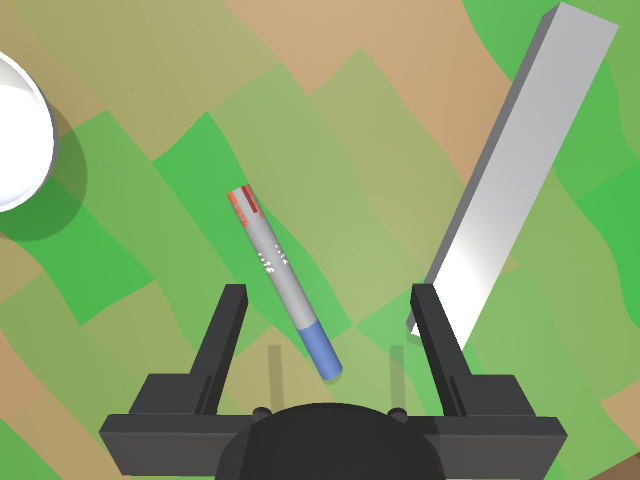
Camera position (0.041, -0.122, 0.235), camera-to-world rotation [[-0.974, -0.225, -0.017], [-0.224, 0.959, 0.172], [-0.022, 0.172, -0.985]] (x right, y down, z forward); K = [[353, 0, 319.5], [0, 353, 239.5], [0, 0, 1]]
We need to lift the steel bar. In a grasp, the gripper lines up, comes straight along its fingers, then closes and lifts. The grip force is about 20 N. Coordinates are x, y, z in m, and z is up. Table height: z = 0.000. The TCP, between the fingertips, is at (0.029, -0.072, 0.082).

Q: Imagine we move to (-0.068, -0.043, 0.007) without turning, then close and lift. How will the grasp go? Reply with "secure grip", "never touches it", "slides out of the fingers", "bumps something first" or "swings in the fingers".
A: swings in the fingers

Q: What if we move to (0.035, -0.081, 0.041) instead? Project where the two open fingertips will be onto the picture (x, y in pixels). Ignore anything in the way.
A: (255, 252) and (387, 252)

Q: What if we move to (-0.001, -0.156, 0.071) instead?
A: (354, 126) and (522, 123)

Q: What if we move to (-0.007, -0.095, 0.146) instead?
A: (339, 321) and (623, 321)

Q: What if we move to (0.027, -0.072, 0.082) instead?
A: (250, 294) and (414, 293)
